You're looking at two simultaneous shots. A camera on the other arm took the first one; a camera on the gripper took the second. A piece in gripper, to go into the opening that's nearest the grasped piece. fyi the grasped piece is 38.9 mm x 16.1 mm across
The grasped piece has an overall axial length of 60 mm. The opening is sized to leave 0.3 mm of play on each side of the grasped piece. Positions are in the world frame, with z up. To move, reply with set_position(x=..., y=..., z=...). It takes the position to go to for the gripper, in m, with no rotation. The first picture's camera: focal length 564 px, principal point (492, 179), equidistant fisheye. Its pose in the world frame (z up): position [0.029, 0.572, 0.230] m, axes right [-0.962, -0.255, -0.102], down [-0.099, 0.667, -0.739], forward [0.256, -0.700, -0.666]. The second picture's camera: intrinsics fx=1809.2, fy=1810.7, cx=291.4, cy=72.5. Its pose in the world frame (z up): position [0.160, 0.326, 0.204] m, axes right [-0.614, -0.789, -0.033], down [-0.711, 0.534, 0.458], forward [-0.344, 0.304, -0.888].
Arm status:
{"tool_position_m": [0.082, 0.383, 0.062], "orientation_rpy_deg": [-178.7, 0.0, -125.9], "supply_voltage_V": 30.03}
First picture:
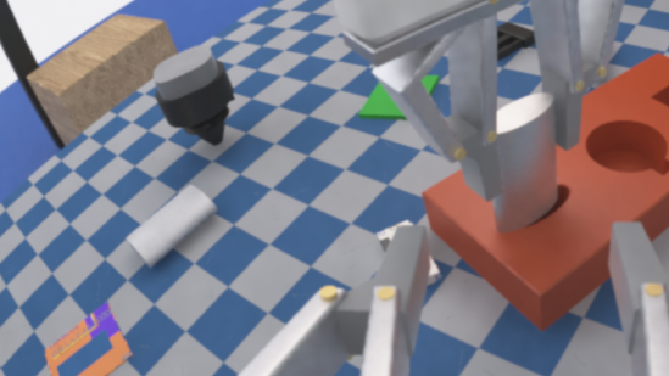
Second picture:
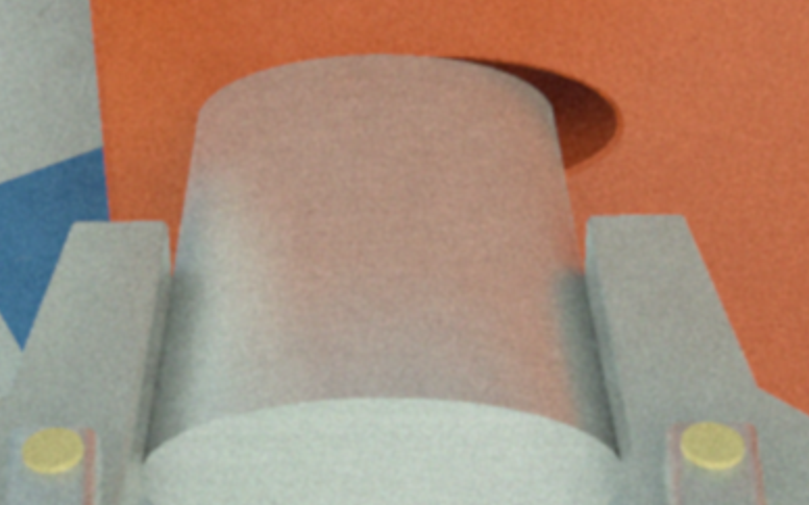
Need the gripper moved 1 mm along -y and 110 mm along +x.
set_position(x=0.192, y=0.382, z=0.062)
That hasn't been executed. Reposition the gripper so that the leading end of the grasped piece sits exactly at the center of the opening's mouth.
set_position(x=0.077, y=0.378, z=0.062)
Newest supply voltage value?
30.03 V
